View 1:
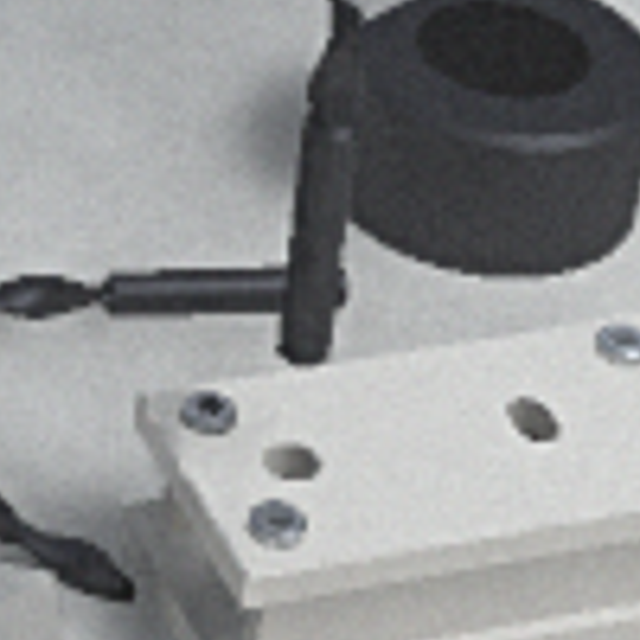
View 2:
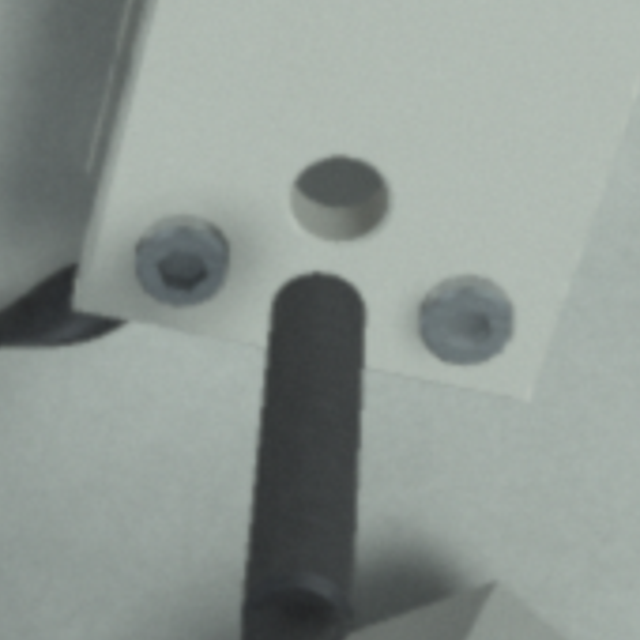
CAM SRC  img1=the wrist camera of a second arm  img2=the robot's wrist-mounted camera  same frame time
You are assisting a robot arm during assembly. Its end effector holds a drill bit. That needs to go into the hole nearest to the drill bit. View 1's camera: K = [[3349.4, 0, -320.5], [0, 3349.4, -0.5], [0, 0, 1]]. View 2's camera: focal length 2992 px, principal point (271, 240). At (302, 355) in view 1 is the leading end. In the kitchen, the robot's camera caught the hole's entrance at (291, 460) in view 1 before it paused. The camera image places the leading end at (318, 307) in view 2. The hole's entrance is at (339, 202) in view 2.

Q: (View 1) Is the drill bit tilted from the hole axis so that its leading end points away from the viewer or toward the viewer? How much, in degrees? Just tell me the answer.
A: Toward, 2°

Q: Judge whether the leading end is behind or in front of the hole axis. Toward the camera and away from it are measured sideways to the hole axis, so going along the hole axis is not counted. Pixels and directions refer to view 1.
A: Behind

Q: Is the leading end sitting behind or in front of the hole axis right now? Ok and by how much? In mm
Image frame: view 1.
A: Behind, 1 mm

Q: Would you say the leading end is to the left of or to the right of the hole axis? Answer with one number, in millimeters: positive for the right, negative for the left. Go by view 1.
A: -1

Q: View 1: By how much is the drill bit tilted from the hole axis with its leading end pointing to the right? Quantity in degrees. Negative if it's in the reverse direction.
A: 2

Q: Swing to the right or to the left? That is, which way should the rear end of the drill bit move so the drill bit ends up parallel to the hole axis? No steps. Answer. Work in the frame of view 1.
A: Right
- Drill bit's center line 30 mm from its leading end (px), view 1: (334, 98)
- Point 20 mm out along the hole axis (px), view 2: (345, 394)
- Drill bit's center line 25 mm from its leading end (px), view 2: (298, 588)
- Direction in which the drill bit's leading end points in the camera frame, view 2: [0.05, -0.51, 0.86]
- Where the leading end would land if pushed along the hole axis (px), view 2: (316, 194)
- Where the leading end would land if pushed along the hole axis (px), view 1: (287, 450)
